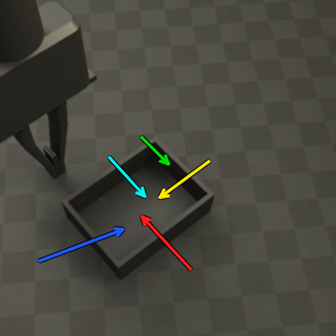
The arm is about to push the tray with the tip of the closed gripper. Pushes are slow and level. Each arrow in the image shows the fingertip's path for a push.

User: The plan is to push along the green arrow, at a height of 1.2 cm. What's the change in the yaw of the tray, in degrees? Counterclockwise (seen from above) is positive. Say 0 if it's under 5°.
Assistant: -18
